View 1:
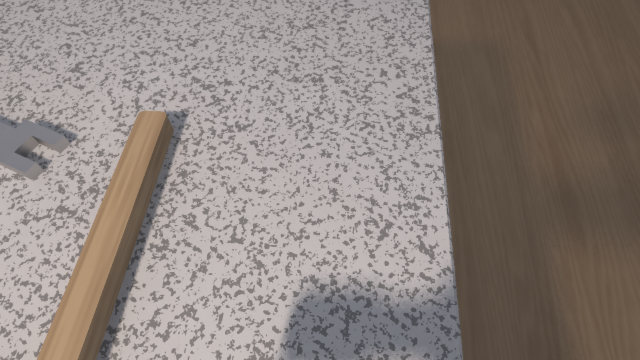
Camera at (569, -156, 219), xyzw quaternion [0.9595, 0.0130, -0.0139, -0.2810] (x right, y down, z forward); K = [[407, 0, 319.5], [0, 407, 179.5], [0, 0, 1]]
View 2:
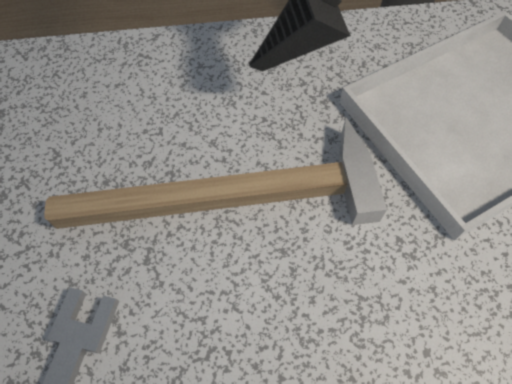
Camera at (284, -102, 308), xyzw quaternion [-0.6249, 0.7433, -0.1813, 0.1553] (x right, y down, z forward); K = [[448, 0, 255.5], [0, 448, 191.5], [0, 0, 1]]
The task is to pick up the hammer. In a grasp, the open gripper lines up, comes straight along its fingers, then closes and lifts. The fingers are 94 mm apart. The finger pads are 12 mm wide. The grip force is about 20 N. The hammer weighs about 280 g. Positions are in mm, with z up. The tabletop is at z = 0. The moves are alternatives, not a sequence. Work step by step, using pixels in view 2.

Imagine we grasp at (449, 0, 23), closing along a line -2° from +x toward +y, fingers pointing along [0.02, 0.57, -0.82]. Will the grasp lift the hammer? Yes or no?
Open fingertips: (81, 142) and (74, 258)
Their height above the table: 23 mm
Way in: clear.
Between the pads: nothing. They close 4 mm short of it.
Answer: No

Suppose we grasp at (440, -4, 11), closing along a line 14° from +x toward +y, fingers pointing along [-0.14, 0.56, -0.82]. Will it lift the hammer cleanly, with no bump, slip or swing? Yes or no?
Open fingertips: (75, 163) and (107, 270)
Their height above the table: 11 mm
Way in: clear.
The fingers overlap it by 11 mm from their tips.
Width at the pads: 23 mm
Once gripped, the pads press on it about 15° from head-on.
Weight: about 280 g
Center of mass: (334, 180)
That's more twist than the pads can resist.
Answer: No
